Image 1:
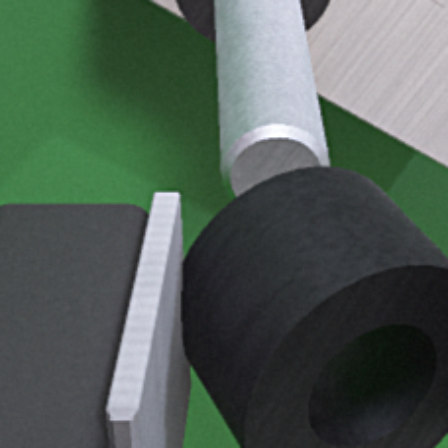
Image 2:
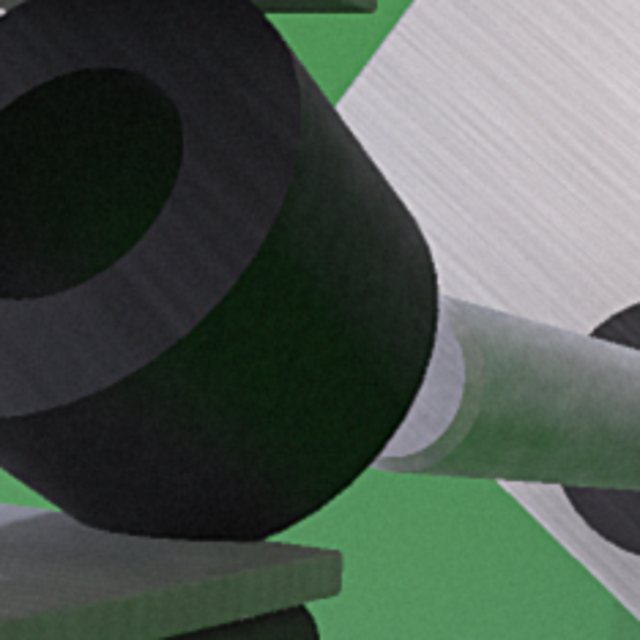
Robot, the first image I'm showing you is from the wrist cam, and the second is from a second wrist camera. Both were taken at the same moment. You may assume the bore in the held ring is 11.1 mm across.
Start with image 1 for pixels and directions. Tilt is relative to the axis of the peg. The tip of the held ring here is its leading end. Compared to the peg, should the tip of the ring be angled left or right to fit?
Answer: Right.
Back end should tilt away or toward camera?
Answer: toward
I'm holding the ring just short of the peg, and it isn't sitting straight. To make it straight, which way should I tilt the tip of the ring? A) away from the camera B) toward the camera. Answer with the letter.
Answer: A
